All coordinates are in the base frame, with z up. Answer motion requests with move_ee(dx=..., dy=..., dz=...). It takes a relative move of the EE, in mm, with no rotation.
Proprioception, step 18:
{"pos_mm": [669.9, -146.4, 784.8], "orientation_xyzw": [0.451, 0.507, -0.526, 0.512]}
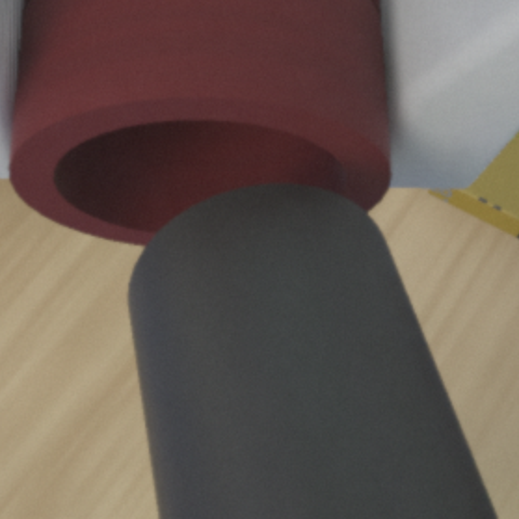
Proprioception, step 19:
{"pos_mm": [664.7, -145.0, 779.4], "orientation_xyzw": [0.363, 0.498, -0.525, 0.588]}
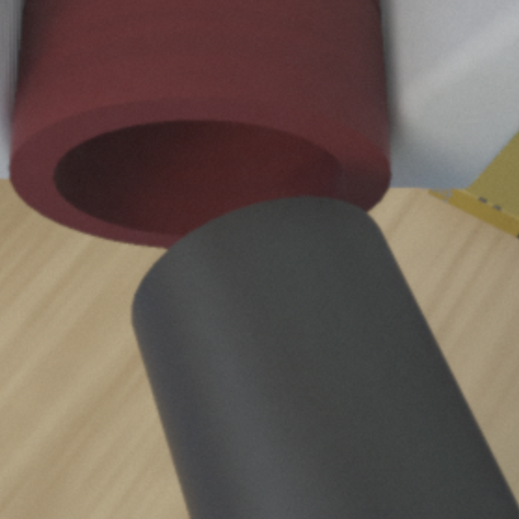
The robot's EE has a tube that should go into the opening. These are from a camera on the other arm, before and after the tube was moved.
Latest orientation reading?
[0.363, 0.498, -0.525, 0.588]
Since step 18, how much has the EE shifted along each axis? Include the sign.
[-5.2, 1.4, -5.4]
